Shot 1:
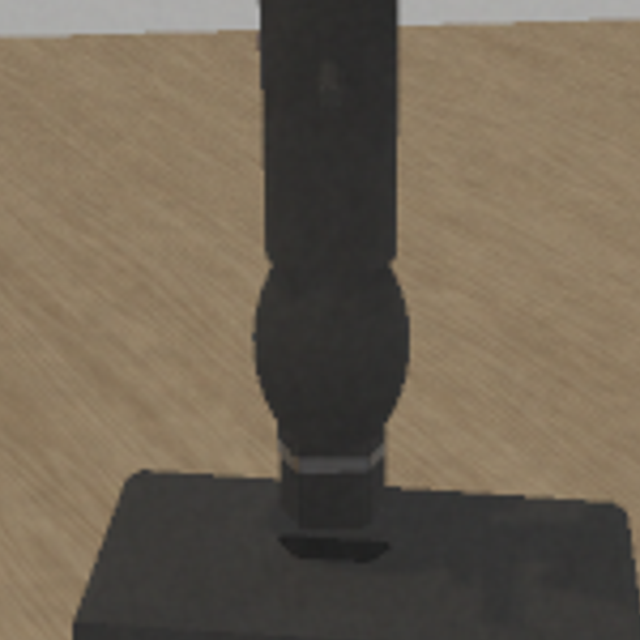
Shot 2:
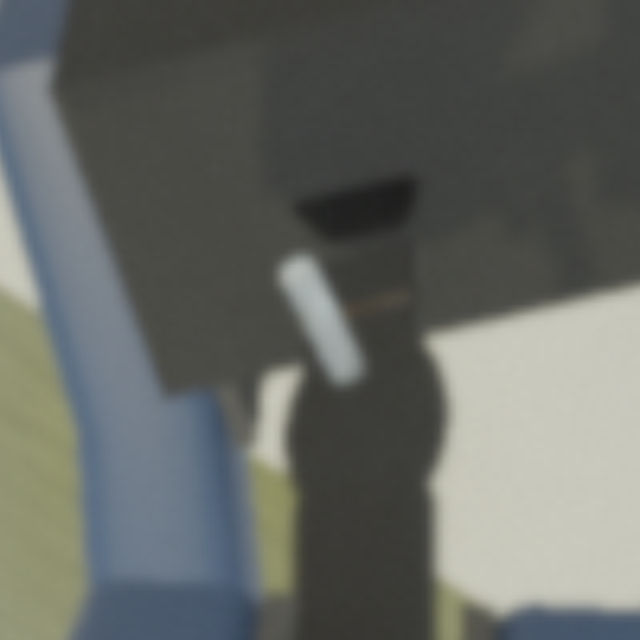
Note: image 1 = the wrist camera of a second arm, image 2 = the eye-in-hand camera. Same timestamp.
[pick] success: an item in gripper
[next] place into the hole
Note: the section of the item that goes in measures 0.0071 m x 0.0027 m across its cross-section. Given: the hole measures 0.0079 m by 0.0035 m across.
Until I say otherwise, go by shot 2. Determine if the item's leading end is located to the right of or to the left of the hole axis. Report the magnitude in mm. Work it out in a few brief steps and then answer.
Tip at (367, 268), hole at (360, 211)
Gap along the axis ≈ 3.3 mm
Pushed straight in, it lands at (368, 240)
Its miss has a component of 9.0 px to the right
Scale that way ≈ 16.46 px/mm
Offset = 9.0 / 16.46 = 0.5 mm
So: Right, 0.5 mm
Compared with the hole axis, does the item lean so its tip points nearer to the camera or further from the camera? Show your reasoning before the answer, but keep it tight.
If it were straight, the item would be seen about 31° from end-on
It's seen about 41° from end-on
Its rear end leans 41 - 31 = 10° further from the camera, so its tip points nearer to the camera
So: Nearer
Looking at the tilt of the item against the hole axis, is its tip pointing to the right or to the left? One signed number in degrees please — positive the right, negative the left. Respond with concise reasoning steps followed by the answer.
Tip at (367, 268)
20 mm back along its center line: (365, 507)
If it were straight, that would be at (362, 456)
The difference has a component of 4.6 px to the right
At about 18.19 px/mm, that's 4.6 / 18.19 = 0.3 mm
Its rear end leans asin(0.3 / 20) = 1° that way, so its tip points to the left
So: -1
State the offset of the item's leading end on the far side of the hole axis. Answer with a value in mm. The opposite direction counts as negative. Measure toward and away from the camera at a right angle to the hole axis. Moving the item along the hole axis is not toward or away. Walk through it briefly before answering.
Shot 2: tip at (367, 268), hole at (360, 211)
Shot 1: tip at (333, 517), hole at (333, 549)
Let g be the gap along the axis, d the offset away from shot 2's camera, and s the offset to the right in shot 2
s ≈ 0.5 mm
In shot 2 it looks 3.4 mm out along the axis: 0.5 g + 0.87 d = 3.4
In shot 1 it looks 2.1 mm out along the axis: 0.9 g - 0.41 d - 0.15 s = 2.1
Solving: g = 3.3 mm, d = 2.0 mm
So: 2.0
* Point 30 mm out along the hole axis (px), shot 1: (356, 117)
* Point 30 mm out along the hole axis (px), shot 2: (350, 495)
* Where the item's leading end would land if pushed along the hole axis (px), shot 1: (330, 562)
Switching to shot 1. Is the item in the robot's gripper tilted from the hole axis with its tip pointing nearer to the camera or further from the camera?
Further
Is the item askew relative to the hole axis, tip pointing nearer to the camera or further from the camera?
Further
